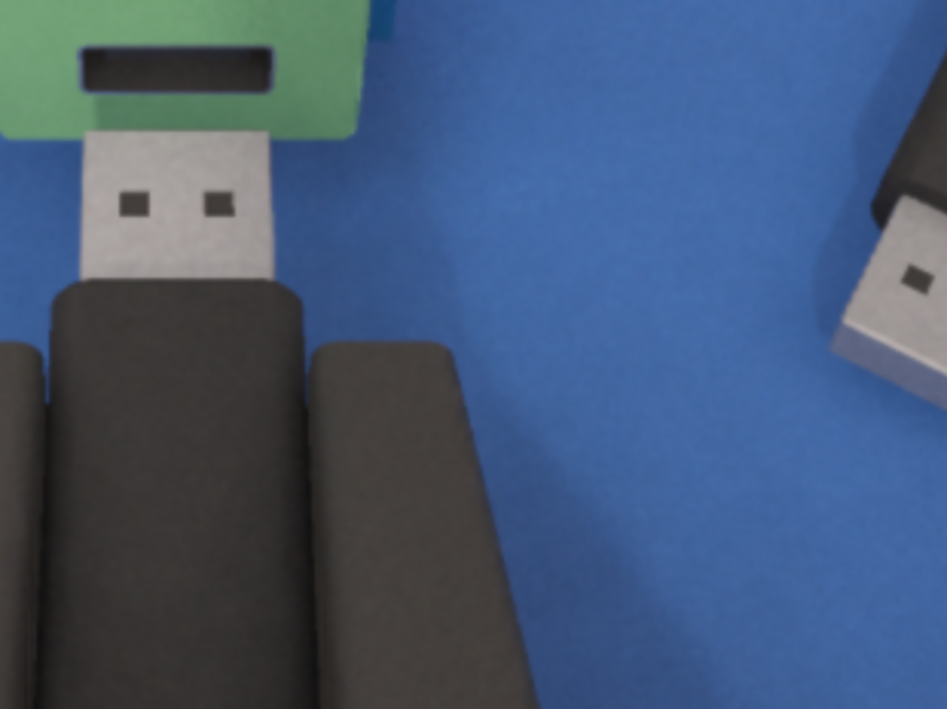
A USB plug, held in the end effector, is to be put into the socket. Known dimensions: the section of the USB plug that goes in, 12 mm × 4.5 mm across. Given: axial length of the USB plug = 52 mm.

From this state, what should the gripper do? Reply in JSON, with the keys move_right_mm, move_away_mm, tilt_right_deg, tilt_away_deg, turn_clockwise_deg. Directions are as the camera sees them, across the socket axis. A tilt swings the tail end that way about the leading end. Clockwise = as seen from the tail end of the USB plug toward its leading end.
{"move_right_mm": 0.0, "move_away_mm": 0.2, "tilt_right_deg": 0, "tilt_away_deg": 0, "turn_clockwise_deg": 0}
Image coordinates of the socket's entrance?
(176, 69)
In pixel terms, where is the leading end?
(177, 147)
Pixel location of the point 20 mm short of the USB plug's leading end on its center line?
(177, 430)
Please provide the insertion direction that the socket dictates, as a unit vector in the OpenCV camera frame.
[0.00, -0.76, 0.66]
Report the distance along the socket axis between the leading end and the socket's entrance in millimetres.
6.4 mm
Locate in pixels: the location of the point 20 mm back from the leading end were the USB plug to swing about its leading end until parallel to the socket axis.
(177, 430)
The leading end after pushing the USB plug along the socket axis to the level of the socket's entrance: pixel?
(177, 67)
